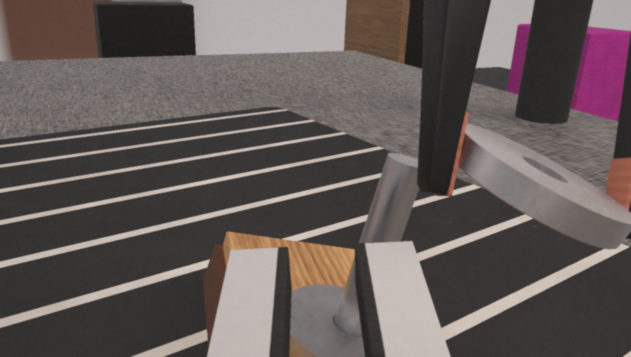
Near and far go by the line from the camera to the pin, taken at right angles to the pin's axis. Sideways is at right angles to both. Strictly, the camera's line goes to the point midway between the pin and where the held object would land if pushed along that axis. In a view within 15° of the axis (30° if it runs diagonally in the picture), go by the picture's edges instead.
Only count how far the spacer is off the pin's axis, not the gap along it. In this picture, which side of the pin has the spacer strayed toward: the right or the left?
It has strayed toward the right.
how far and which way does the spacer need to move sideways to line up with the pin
32 mm left
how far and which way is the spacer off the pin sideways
32 mm right
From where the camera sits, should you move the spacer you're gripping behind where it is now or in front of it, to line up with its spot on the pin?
Behind
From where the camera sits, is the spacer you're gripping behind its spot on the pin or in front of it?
In front
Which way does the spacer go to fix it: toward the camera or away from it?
Away from the camera, 9 mm.
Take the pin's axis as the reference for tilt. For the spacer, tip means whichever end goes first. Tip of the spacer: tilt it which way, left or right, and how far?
10° to the right
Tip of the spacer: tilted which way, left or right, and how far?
10° to the left
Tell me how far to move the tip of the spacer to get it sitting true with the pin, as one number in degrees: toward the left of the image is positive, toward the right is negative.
-10°
